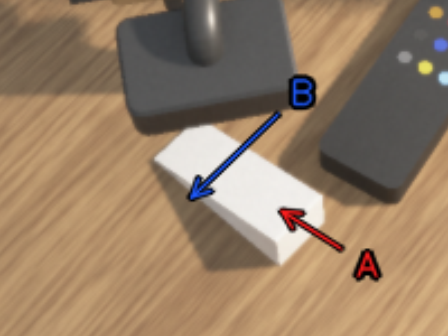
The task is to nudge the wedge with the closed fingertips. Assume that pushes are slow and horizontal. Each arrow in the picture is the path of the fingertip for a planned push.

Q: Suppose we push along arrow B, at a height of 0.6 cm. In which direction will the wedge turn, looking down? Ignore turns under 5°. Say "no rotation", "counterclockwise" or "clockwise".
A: counterclockwise
